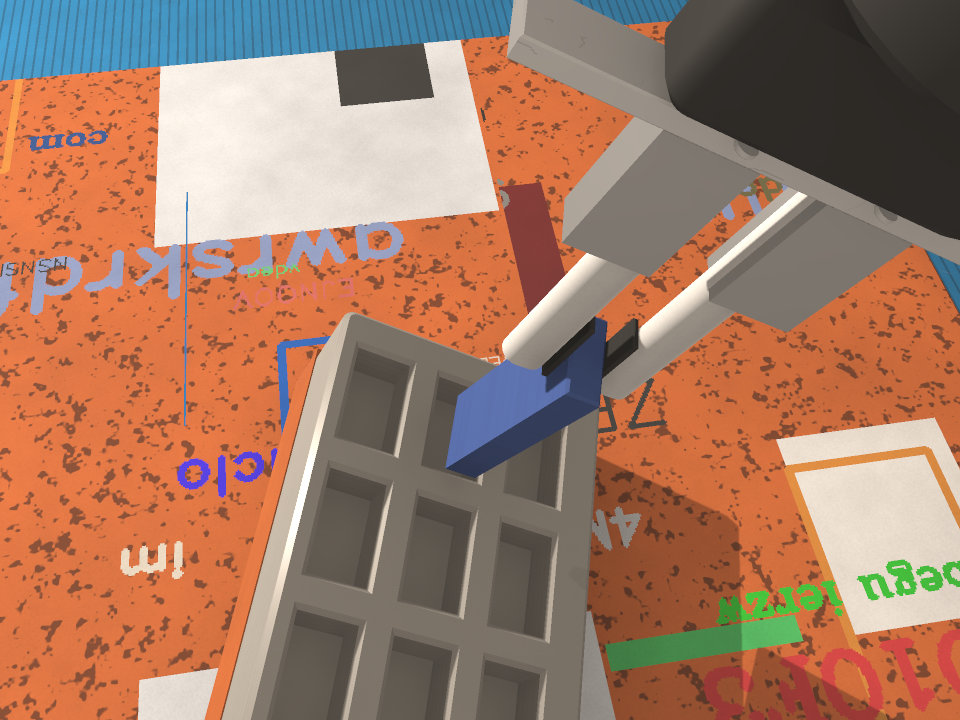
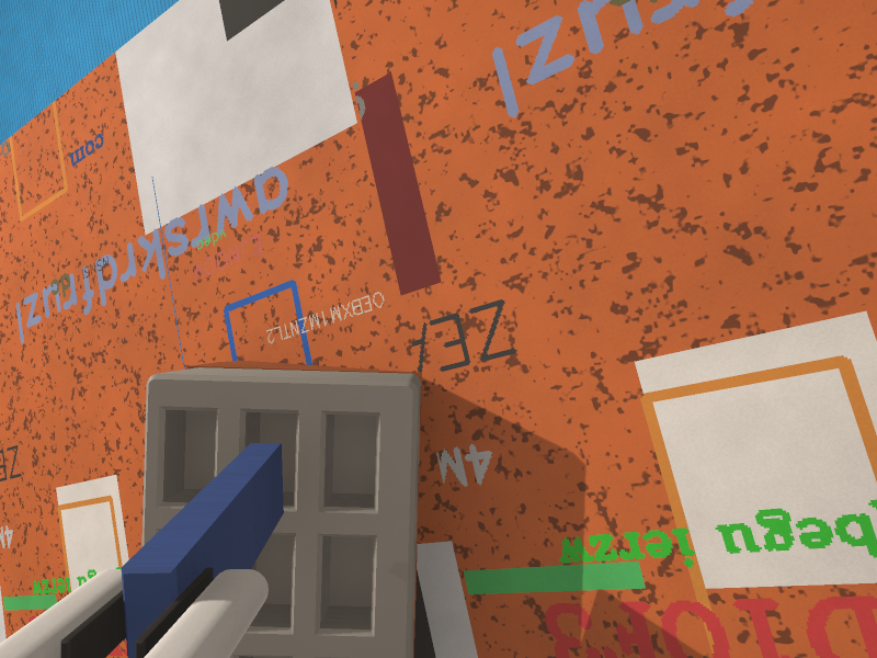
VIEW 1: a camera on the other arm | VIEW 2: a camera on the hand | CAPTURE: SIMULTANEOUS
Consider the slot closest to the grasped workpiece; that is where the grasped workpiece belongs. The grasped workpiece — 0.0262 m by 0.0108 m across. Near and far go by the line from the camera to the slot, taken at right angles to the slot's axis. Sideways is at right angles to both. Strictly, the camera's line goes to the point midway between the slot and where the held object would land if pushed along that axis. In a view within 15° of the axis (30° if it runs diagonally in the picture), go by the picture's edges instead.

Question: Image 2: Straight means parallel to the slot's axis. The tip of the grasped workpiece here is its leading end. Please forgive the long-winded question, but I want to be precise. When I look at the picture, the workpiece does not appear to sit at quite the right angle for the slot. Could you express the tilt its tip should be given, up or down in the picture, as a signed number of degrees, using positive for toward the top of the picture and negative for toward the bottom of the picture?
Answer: -6.0°

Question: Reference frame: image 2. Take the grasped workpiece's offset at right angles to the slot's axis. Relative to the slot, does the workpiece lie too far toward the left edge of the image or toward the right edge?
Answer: It lies too far toward the right edge.

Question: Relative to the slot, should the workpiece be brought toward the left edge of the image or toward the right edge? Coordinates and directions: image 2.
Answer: It should be brought toward the left edge.

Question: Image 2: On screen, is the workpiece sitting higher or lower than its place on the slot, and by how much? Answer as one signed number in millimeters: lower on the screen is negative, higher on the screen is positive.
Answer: -5 mm

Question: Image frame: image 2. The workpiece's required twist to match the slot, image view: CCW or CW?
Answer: CW

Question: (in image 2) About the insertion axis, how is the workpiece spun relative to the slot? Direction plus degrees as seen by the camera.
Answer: CCW 1.6°

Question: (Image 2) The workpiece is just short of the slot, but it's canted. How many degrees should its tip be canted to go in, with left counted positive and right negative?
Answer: -2.1°

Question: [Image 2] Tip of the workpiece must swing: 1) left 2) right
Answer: 2

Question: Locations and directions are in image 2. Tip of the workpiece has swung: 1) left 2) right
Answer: 1
